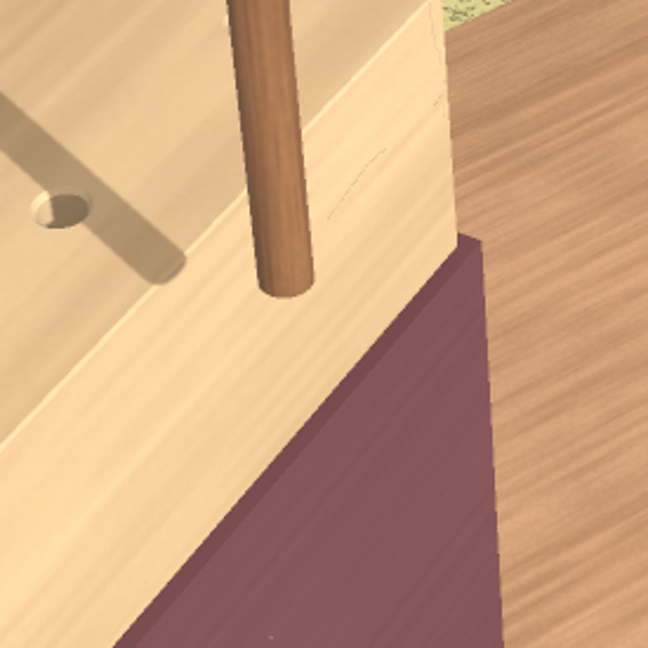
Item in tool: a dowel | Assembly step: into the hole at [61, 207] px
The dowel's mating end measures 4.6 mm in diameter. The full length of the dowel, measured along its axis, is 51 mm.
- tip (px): [286, 279]
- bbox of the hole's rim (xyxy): [35, 190, 87, 224]
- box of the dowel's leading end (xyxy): [257, 261, 314, 298]
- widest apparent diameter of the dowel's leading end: 57 px
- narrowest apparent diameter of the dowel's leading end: 36 px
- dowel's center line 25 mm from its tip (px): [259, 16]
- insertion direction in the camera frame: [0.08, 0.70, 0.71]
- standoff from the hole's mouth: 11.1 mm
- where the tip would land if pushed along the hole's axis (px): [299, 378]
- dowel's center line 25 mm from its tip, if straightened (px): [253, 27]
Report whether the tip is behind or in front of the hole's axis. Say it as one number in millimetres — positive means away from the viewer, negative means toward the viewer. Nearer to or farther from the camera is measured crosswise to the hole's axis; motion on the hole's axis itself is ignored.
-26.6
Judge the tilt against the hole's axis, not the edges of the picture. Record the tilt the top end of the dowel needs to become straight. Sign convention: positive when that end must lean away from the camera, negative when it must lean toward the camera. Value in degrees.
-3°
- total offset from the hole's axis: 31.9 mm
